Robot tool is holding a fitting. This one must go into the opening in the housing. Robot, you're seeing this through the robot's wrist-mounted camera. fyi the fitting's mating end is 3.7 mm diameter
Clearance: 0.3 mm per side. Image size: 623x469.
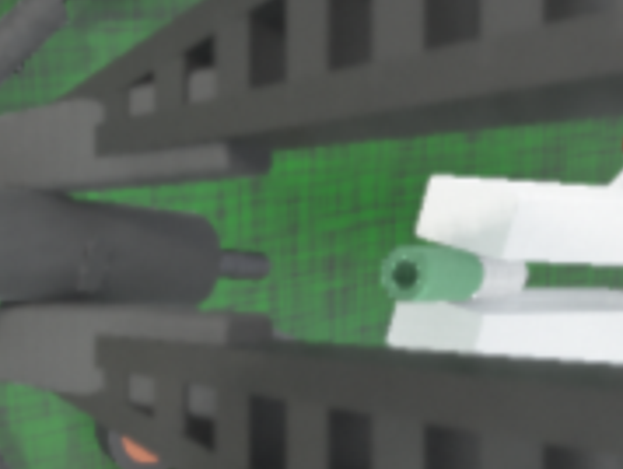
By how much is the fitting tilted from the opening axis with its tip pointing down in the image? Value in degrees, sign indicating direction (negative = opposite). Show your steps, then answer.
Tip at (260, 266)
30 mm back along its center line: (56, 249)
If it were straight, that would be at (56, 267)
The difference has a component of 18.3 px up in the image
At about 9.45 px/mm, that's 18.3 / 9.45 = 1.9 mm
Its back end leans asin(1.9 / 30) = 4° that way, so its tip points down in the image
Answer: 4
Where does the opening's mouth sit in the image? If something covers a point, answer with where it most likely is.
(404, 274)
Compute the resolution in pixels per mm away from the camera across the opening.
6.3
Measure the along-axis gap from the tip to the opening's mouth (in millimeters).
25.9 mm
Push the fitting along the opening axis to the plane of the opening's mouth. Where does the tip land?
(391, 266)
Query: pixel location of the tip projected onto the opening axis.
(272, 276)
